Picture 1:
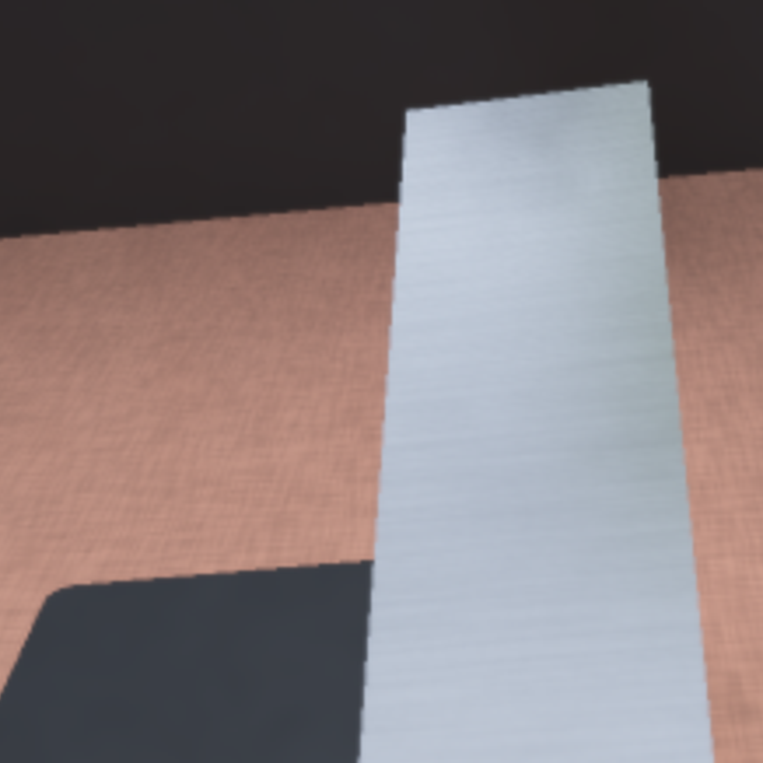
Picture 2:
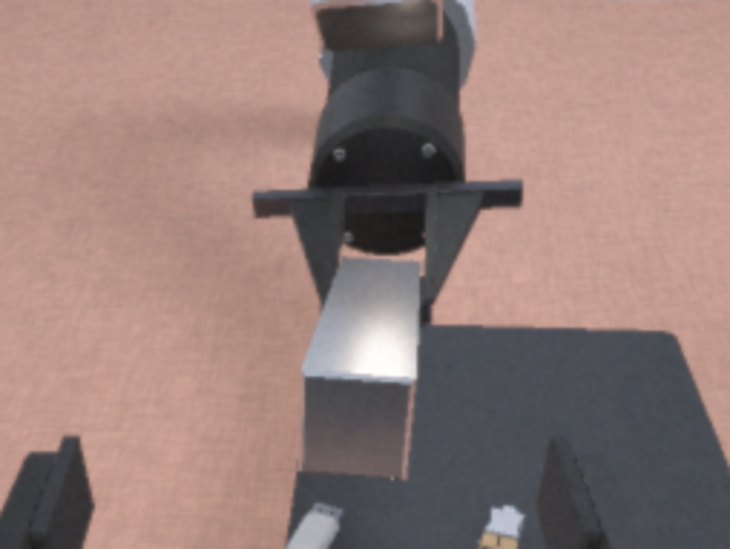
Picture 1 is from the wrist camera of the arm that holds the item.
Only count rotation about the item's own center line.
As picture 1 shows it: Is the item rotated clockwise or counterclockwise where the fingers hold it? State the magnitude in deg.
Counterclockwise, 6°

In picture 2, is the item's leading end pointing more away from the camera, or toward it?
Toward

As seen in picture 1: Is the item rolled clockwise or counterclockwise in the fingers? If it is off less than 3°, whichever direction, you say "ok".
Counterclockwise

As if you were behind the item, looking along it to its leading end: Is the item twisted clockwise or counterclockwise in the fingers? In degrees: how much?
Counterclockwise, 6°

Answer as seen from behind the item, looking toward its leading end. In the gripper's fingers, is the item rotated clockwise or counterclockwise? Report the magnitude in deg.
Counterclockwise, 6°
